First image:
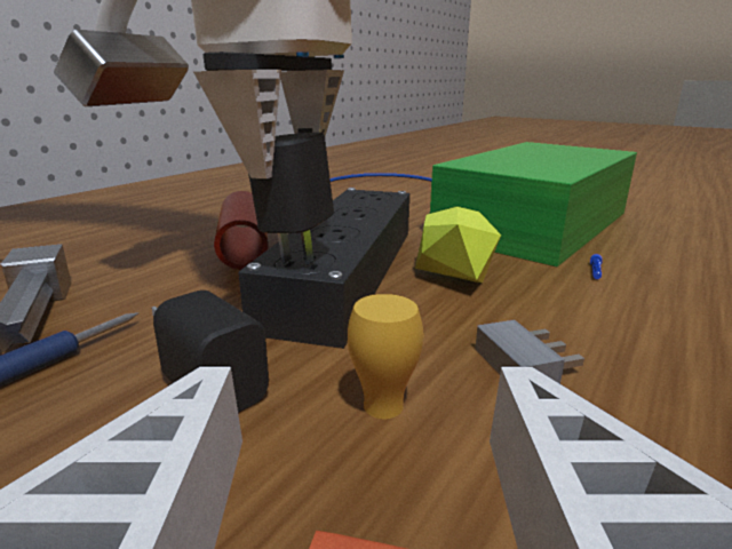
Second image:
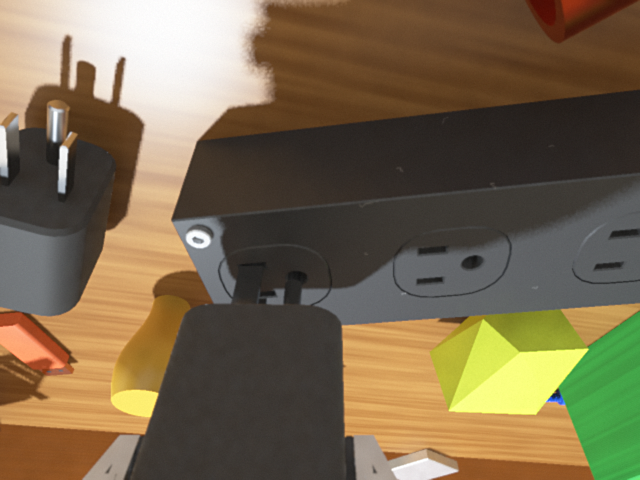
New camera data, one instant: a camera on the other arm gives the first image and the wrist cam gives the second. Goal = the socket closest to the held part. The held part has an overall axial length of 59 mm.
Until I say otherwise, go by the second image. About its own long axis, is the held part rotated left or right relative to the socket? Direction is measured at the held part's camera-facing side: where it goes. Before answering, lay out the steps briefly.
Across its leading end, its midline runs from (242, 283) to (302, 284)
Matched to the socket, that would run from (243, 286) to (301, 281)
So it's rolled about 7° right
Answer: Right
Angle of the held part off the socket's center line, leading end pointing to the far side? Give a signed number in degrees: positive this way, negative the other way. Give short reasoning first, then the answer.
If it were straight, the held part would be seen about 52° from end-on
It's seen about 47° from end-on
Its tail end leans 52 - 47 = 5° to the near side, so its leading end points to the far side
Answer: 5
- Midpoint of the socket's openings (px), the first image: (305, 261)
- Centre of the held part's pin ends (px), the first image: (303, 258)
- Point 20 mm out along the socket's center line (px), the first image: (303, 223)
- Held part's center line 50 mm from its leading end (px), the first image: (288, 156)
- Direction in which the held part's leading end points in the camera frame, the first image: [0.09, 0.93, 0.36]
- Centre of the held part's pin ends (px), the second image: (272, 283)
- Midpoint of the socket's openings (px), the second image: (276, 280)
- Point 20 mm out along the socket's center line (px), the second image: (270, 342)
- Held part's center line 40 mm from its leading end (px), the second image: (253, 422)
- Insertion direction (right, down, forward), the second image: [0.00, -0.72, 0.69]
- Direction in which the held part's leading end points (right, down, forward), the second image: [0.02, -0.65, 0.76]
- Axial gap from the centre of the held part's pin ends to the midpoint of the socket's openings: 1.9 mm
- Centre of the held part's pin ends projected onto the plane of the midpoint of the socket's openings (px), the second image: (272, 278)
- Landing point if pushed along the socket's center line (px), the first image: (303, 262)
